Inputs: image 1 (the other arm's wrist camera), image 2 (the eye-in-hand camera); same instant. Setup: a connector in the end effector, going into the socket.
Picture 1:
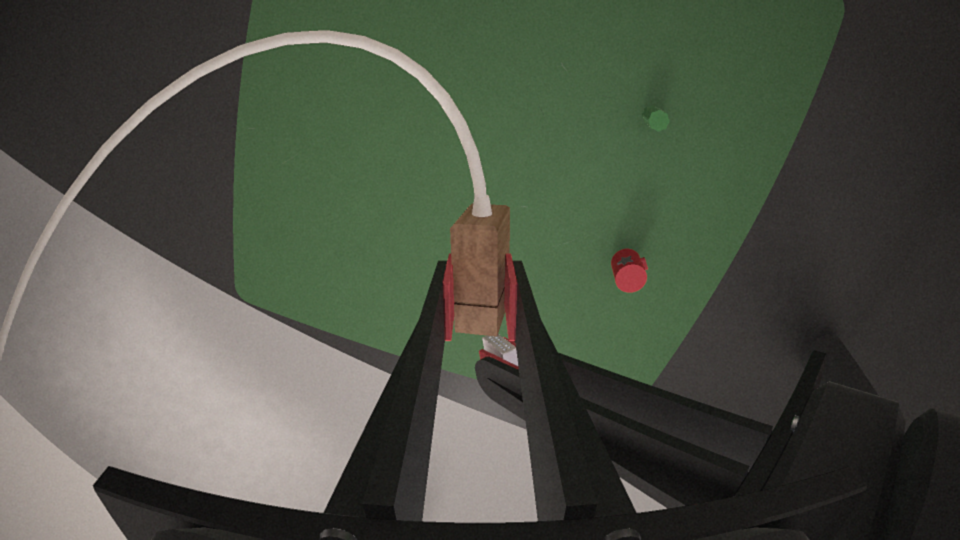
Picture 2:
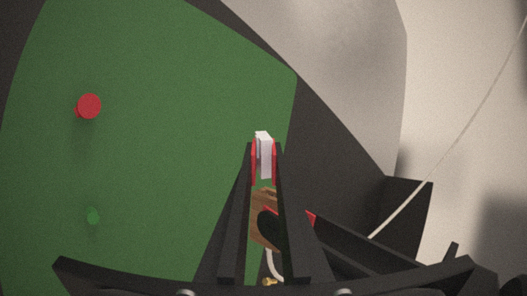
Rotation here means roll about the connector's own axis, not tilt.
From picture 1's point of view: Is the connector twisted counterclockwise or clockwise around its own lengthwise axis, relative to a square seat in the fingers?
Clockwise

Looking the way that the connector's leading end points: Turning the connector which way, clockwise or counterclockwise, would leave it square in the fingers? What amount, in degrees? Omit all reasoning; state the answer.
Clockwise, 12 degrees

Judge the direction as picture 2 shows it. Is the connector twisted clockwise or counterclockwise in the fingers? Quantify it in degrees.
Counterclockwise, 12 degrees
